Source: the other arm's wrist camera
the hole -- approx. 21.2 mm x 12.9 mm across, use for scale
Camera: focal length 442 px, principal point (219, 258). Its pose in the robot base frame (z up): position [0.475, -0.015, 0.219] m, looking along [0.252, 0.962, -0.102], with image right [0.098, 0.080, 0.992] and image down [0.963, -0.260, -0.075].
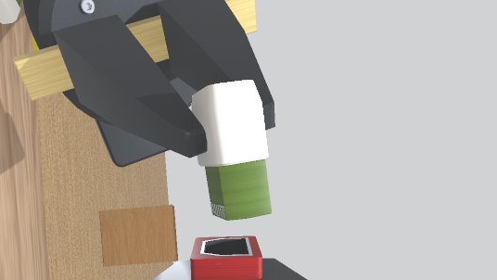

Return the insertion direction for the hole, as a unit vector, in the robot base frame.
[1.00, 0.00, -0.07]
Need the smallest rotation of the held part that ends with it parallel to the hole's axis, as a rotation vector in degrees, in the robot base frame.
[0, 7, 0]
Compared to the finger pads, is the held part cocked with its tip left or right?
left
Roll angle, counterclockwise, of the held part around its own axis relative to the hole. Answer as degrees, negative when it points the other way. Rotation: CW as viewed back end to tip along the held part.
17
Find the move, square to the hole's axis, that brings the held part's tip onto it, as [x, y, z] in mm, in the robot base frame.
[-0.3, -0.6, -4.1]
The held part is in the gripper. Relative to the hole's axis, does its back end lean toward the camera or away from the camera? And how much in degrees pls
0°
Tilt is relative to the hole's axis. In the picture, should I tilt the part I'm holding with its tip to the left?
Yes
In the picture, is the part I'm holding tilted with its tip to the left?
No
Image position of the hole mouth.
(225, 246)
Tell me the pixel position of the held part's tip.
(238, 213)
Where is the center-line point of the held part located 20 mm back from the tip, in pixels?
(229, 145)
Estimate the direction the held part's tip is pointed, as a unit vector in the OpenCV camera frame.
[0.15, 0.96, 0.25]
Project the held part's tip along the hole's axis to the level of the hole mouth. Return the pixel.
(239, 245)
